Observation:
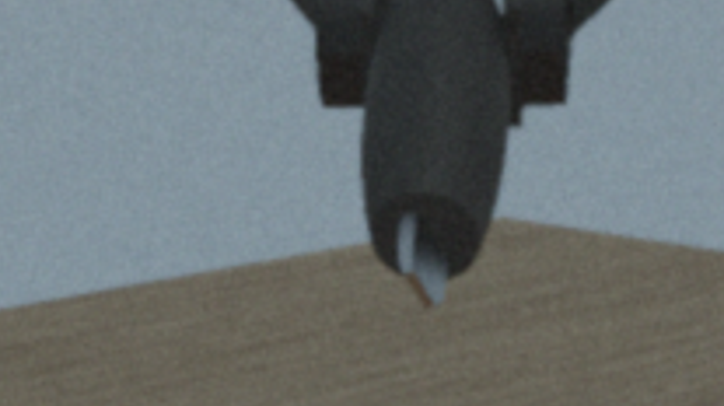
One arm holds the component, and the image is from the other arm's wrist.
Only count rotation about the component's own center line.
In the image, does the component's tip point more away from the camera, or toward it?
Toward
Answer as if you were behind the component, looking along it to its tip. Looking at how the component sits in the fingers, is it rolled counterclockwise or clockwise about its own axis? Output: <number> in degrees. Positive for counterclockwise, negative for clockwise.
-24
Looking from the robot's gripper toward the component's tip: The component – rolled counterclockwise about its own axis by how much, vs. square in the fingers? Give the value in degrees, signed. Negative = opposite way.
-24
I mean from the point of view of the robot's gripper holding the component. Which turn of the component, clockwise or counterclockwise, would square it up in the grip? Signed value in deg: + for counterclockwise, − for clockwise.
24
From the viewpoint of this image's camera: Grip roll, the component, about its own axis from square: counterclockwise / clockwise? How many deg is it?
Counterclockwise, 24°
